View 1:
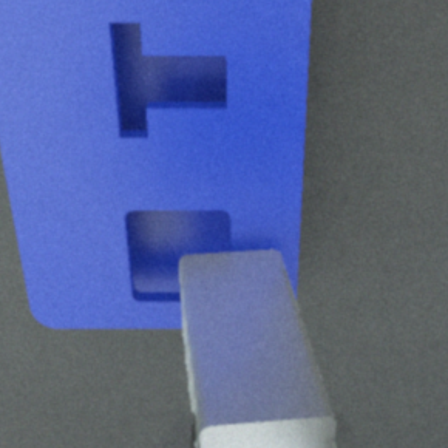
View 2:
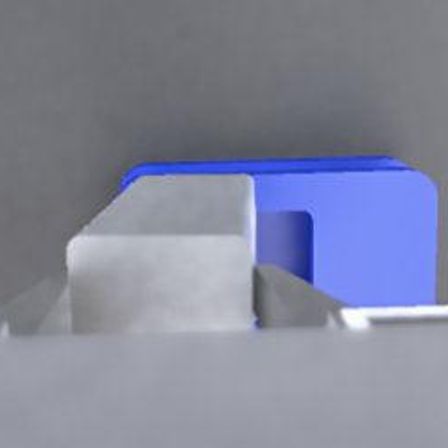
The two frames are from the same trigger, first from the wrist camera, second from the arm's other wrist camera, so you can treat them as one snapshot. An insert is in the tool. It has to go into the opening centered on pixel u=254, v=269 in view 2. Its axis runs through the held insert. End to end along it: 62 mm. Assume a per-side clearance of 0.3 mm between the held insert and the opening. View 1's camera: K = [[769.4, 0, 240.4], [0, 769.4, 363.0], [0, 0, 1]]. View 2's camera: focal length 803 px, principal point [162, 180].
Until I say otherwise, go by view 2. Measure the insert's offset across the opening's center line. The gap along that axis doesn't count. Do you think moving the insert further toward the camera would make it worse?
Yes

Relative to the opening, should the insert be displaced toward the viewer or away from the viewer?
Away from the viewer

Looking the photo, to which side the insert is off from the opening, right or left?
Left

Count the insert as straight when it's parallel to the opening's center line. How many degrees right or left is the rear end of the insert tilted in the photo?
6° left.

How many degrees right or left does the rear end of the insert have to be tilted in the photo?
6° right.

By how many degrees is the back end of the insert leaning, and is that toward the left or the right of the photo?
6°, toward the left.

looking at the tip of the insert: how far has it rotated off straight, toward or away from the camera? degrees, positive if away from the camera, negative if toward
+4°

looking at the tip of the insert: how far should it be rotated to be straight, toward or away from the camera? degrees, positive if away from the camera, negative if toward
-4°
